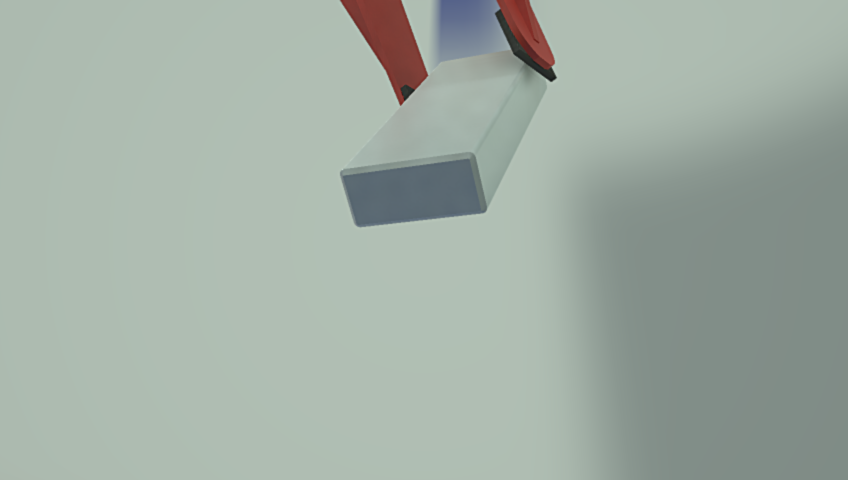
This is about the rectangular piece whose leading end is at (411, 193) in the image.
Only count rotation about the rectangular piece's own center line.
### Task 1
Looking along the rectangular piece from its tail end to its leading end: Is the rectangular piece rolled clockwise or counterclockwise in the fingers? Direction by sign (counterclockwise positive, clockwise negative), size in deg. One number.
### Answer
27
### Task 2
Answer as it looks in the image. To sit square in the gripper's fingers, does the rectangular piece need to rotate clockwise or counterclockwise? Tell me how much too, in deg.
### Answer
counterclockwise, 27 degrees
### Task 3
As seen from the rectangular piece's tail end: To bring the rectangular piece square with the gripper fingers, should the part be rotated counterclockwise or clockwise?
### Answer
clockwise
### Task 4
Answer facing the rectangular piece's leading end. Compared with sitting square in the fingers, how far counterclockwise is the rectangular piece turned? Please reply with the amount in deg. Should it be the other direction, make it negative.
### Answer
-27
